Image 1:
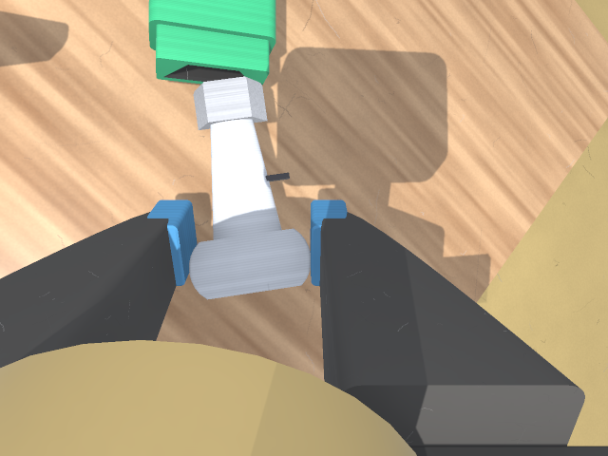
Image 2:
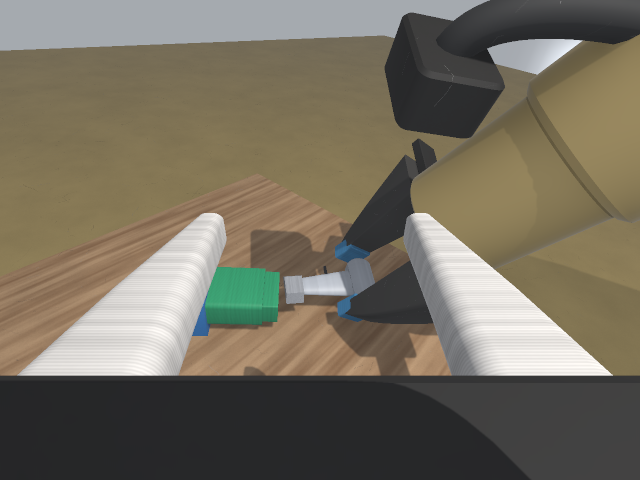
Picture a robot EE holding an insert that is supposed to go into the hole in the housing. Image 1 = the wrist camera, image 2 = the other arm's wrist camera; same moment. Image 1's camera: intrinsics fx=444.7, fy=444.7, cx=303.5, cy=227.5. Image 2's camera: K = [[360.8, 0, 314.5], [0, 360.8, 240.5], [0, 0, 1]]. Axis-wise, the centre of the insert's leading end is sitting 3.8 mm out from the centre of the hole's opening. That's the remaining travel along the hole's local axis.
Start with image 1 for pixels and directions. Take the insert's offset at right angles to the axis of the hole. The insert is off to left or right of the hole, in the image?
Right

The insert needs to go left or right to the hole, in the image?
Left

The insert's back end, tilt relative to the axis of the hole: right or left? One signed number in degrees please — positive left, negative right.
-8

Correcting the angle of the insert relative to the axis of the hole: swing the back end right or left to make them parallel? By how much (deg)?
8 deg left

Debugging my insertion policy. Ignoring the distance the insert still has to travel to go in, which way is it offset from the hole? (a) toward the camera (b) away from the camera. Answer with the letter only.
a

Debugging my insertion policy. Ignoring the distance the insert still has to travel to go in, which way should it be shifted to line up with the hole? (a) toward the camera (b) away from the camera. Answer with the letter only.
b

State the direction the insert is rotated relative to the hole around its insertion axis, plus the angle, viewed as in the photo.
counterclockwise, 16°

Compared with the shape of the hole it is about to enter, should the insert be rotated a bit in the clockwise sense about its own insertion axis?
Yes
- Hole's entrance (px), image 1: (212,75)
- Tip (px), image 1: (225,83)
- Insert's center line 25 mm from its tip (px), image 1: (238,169)
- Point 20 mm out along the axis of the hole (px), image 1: (211,142)
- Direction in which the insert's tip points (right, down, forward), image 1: [-0.15, -0.99, 0.03]
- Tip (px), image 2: (284,287)
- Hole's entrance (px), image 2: (278,296)
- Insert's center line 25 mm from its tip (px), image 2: (322,284)
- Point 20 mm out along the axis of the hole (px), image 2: (309,297)
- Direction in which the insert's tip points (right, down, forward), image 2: [-0.98, 0.04, -0.21]
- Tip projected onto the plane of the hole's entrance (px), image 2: (279,287)
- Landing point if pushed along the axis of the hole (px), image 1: (226,70)
